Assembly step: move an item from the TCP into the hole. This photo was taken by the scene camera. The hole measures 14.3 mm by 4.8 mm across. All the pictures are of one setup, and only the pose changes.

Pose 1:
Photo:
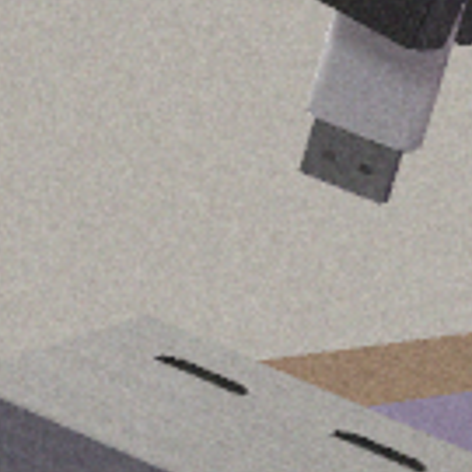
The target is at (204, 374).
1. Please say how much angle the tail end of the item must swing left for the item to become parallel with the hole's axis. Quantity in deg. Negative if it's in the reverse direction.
0

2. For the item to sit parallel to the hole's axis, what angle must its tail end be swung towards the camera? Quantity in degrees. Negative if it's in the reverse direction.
-1

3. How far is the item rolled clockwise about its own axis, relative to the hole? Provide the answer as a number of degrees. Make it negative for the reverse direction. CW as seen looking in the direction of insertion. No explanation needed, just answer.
0
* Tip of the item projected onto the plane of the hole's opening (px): (297, 340)

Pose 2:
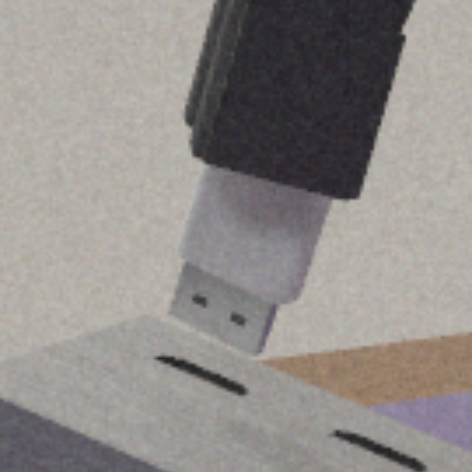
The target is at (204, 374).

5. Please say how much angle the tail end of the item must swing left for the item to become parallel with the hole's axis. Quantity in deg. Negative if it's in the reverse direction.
+1

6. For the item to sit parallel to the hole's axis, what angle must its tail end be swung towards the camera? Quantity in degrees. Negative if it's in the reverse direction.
-6

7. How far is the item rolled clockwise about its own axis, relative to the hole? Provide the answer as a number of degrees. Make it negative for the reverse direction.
0
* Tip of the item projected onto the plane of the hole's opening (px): (202, 383)

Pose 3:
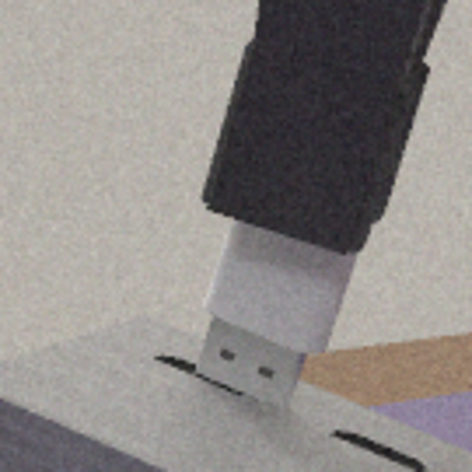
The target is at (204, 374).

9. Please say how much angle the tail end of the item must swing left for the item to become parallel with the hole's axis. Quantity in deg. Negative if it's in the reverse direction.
+1

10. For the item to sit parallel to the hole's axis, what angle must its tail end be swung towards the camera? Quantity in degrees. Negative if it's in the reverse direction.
+2

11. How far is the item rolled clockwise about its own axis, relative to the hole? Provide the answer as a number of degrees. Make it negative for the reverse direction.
0
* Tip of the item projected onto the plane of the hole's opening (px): (243, 391)
